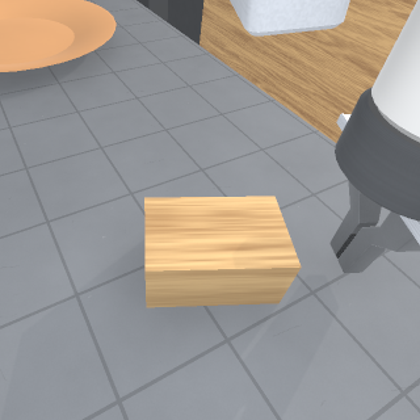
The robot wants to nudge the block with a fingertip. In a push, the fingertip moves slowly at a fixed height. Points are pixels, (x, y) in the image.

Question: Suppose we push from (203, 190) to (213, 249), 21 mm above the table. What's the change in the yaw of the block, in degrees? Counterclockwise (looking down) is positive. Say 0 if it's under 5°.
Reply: 0
